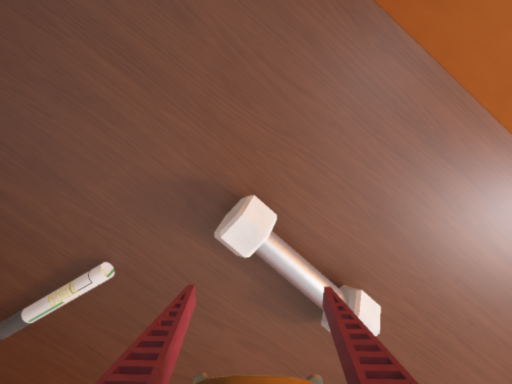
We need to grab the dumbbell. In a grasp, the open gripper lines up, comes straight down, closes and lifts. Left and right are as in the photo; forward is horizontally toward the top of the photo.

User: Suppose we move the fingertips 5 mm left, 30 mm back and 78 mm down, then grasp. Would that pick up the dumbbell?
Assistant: No.

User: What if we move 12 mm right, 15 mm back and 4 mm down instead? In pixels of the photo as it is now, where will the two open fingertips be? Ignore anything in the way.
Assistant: (217, 313) and (340, 314)

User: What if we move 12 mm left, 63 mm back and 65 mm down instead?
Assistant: (201, 312) and (287, 313)
